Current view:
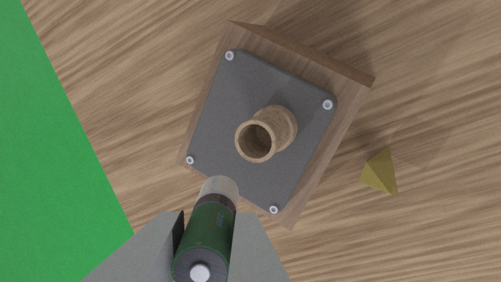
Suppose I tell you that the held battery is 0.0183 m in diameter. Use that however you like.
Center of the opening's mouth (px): (254, 141)
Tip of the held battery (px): (219, 192)
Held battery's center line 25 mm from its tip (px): (214, 215)
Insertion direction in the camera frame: [0.36, -0.24, 0.90]
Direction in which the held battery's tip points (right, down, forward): [0.01, -0.24, 0.97]
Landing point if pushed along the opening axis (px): (241, 174)
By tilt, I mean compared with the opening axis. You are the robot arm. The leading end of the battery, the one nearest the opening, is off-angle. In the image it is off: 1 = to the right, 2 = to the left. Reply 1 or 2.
2
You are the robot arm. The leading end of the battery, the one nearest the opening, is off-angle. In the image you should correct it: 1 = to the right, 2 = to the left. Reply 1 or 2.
1
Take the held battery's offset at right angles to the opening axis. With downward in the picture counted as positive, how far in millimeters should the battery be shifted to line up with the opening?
-19 mm
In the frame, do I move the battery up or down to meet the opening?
up
